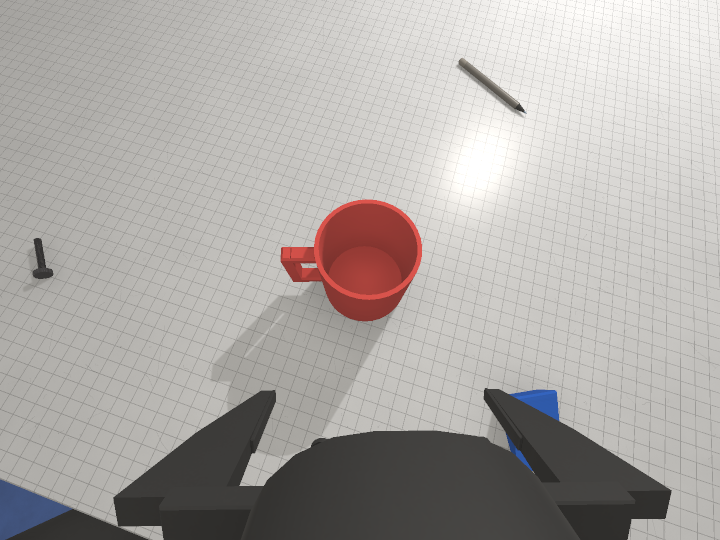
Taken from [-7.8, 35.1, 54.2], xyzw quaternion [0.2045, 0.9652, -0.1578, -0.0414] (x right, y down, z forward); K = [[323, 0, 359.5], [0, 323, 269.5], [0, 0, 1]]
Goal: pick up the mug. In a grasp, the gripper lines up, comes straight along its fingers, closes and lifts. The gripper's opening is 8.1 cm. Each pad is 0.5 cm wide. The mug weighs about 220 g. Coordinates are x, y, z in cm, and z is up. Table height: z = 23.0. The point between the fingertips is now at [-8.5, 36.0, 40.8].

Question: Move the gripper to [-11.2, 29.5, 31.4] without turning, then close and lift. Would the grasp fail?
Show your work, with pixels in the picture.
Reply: Open fingertips: [311, 286] and [421, 285]
Their height above the table: 8.4 cm
Way in: clear.
The fingers overlap it by 0.8 cm from their tips.
They meet a corner or a slope.
That's too steep for friction to hold.
Answer: Yes

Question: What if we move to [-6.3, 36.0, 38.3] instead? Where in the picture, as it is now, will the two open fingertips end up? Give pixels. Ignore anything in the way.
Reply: [243, 413] and [422, 412]

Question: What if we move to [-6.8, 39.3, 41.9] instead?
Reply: [252, 519] and [505, 516]
